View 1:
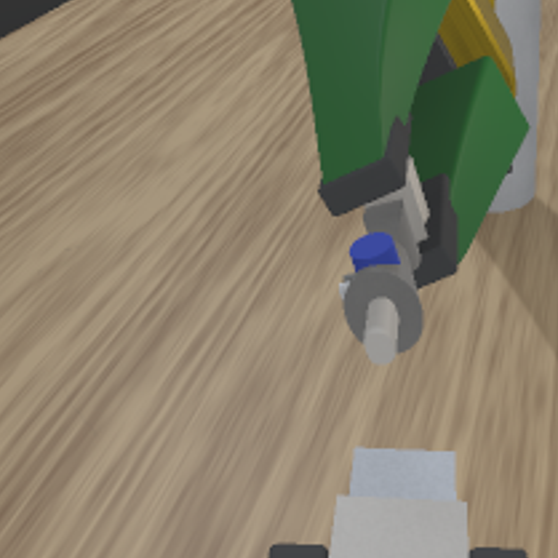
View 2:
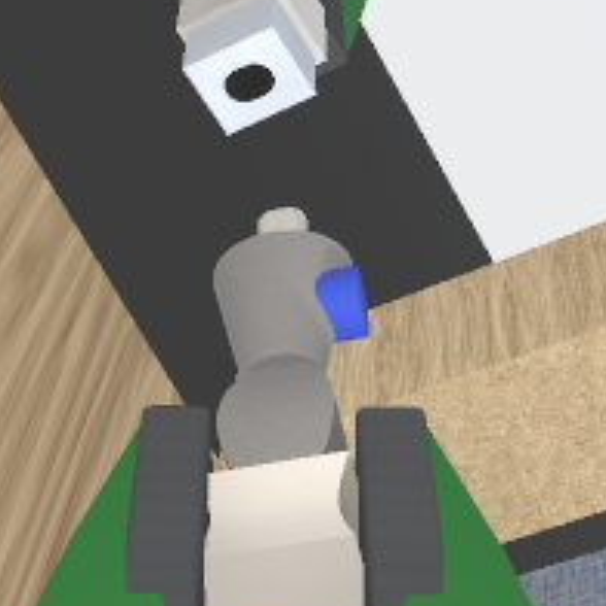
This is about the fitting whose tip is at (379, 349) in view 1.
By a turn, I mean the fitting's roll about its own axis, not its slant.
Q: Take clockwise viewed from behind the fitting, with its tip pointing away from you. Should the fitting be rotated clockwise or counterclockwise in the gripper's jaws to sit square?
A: clockwise
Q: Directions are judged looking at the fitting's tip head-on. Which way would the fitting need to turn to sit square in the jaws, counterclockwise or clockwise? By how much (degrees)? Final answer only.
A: counterclockwise, 13 degrees
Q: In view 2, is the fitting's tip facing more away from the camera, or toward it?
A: away
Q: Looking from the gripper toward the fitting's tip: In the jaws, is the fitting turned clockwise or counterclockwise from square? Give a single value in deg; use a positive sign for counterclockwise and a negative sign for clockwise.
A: 13
